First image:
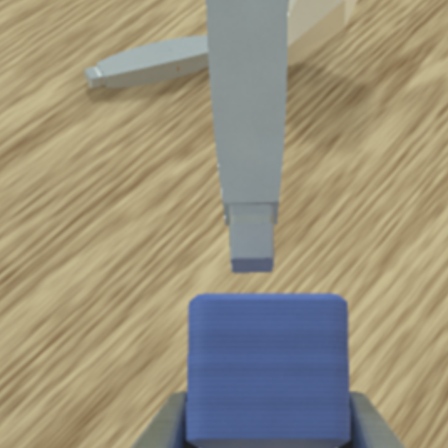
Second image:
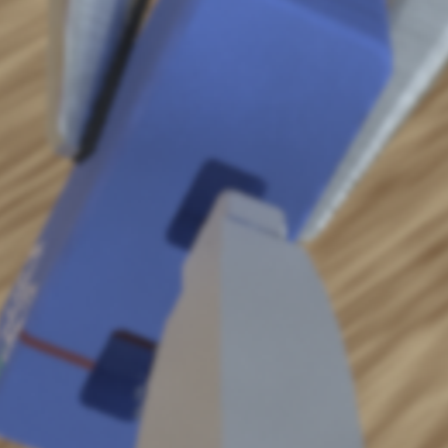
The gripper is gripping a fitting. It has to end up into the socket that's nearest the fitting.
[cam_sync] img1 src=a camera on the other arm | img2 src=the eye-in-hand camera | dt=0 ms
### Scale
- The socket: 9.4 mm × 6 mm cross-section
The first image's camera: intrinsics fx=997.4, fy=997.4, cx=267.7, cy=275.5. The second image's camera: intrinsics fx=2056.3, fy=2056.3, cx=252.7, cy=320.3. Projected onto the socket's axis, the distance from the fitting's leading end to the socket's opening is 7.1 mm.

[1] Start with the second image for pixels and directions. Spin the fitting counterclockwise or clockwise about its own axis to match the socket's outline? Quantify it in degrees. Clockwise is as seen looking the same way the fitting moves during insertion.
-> Clockwise, 1°

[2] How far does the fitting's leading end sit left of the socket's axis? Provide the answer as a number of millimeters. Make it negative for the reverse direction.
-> -1.5

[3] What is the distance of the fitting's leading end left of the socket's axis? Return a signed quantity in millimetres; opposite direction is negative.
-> -1.5

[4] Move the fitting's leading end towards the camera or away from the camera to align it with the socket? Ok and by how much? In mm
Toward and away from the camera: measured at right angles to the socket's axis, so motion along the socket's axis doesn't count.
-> Away, 1.4 mm

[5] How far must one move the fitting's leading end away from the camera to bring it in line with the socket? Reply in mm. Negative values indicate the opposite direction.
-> 1.4

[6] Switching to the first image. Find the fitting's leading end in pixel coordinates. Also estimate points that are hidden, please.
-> (252, 265)

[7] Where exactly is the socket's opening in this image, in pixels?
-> (258, 322)

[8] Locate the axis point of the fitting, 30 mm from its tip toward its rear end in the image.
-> (247, 50)

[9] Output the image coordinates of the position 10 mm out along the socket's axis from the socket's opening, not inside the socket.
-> (258, 247)

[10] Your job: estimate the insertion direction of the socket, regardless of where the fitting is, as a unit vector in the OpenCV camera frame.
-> [0.00, 0.98, -0.21]

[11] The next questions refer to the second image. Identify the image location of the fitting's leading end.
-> (233, 240)

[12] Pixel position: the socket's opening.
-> (215, 211)

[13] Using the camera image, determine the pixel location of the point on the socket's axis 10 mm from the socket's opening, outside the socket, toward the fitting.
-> (213, 273)

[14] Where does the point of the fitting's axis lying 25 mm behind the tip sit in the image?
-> (238, 421)

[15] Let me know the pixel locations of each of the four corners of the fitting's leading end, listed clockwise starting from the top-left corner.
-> (225, 187), (285, 211), (240, 291), (182, 269)

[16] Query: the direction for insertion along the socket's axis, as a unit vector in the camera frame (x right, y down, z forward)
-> [0.00, -0.55, 0.84]

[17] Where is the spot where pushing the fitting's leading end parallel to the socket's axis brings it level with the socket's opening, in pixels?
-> (233, 197)

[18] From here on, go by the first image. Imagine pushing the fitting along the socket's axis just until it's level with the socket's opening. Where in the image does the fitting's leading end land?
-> (252, 319)
